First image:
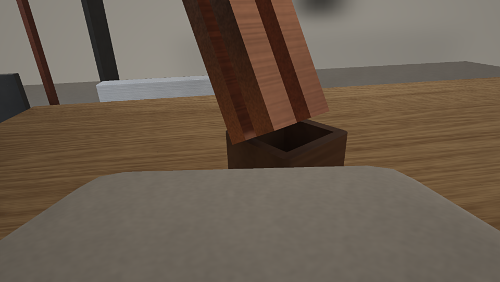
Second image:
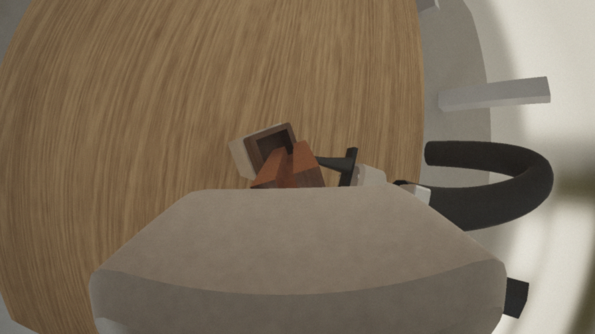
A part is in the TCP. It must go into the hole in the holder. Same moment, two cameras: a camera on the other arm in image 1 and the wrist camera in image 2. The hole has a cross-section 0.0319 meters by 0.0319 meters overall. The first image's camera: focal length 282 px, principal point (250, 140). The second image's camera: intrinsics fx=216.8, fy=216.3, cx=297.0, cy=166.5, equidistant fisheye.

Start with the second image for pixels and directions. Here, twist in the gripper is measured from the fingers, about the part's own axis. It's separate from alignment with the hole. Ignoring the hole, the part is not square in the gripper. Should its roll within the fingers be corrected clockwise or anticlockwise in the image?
Clockwise

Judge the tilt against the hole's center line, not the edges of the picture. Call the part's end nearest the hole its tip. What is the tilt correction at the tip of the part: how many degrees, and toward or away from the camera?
26.5° toward the camera

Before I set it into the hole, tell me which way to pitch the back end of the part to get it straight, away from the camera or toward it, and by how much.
Away from the camera by 26.5°

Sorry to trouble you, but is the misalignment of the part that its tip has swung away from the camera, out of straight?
Yes

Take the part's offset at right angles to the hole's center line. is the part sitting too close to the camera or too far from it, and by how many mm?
too far from the camera, 13 mm

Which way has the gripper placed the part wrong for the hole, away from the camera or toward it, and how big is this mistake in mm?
Away from the camera, 13 mm.

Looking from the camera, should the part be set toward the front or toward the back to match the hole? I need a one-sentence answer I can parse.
It should be set toward the front.

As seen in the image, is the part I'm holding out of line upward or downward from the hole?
downward

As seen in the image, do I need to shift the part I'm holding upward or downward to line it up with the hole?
upward

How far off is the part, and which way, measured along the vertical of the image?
9 mm toward the bottom

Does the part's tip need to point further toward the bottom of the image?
Yes

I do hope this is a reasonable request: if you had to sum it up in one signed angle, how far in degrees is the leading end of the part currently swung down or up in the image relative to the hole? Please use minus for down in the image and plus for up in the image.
+9.9°
